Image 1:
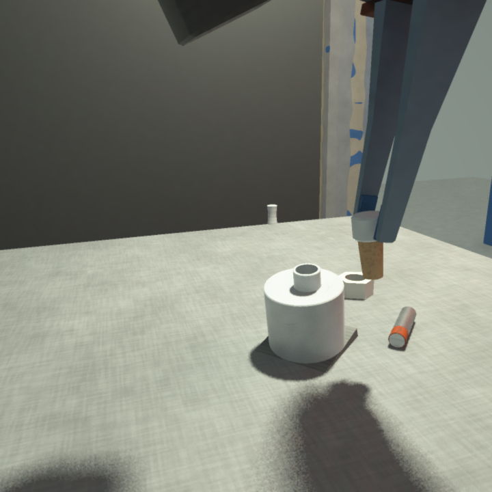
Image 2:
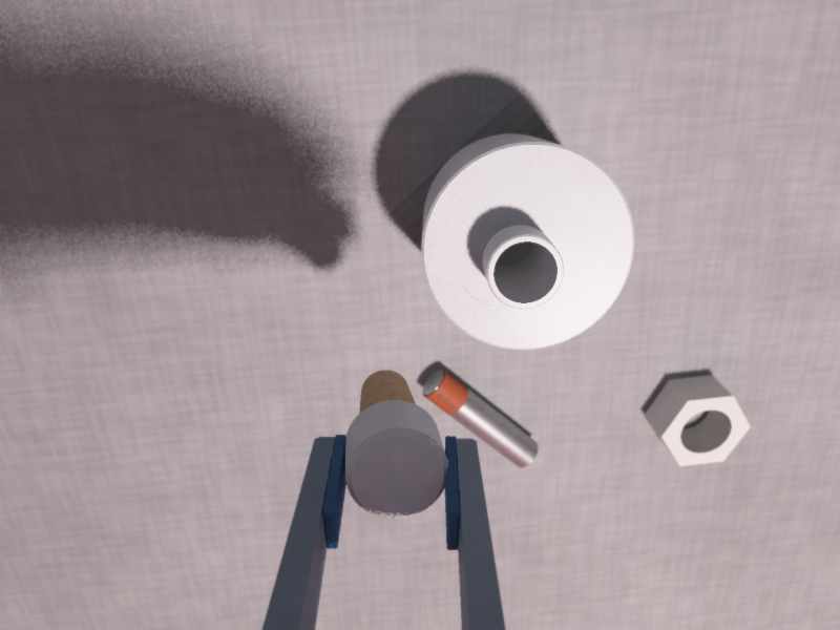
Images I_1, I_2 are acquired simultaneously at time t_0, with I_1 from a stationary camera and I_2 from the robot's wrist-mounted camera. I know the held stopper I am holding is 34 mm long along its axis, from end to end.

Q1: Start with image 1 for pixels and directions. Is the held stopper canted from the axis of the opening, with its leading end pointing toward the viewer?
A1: yes

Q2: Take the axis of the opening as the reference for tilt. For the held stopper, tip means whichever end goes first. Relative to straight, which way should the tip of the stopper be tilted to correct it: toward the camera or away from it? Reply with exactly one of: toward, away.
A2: away

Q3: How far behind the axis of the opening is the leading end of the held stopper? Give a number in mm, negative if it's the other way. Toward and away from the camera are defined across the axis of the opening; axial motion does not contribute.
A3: -16.2

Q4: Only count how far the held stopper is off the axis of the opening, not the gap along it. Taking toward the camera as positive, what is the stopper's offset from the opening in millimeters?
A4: 16.2 mm

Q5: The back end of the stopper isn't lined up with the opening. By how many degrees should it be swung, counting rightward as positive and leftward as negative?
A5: +4°

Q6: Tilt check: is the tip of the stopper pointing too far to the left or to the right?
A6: right
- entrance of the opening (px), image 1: (306, 269)
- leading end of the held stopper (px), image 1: (372, 276)
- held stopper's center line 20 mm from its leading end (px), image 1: (370, 240)
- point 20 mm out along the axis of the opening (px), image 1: (304, 238)
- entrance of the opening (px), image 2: (525, 272)
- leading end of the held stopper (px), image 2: (385, 391)
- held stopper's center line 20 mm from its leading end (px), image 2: (391, 436)
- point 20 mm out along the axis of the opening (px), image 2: (541, 300)
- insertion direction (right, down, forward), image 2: [0.02, -0.32, 0.95]
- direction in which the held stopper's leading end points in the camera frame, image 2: [-0.12, -0.31, 0.94]
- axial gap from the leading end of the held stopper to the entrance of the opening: 3.3 mm
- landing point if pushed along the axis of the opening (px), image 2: (386, 385)
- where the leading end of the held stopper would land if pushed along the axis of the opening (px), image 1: (372, 281)
